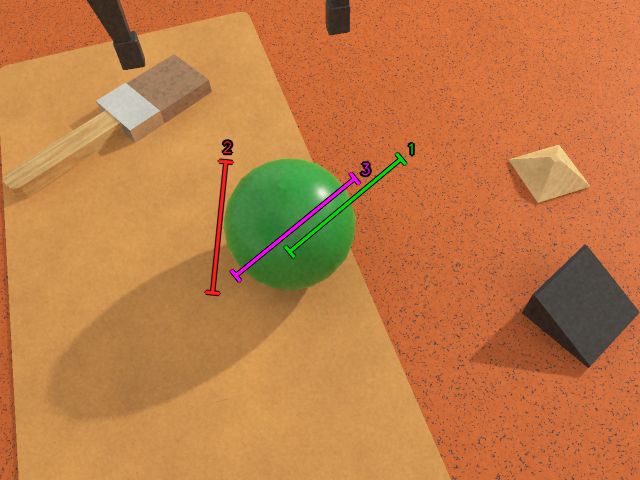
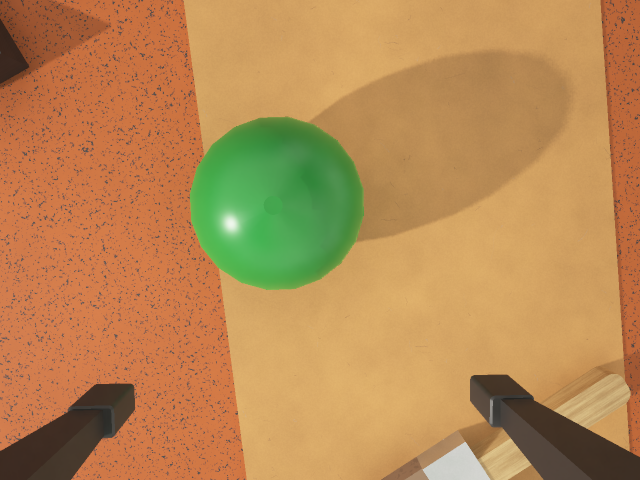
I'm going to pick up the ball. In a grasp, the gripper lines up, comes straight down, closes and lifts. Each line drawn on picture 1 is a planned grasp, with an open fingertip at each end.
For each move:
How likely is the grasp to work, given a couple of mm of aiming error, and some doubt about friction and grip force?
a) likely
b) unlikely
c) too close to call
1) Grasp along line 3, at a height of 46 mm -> a
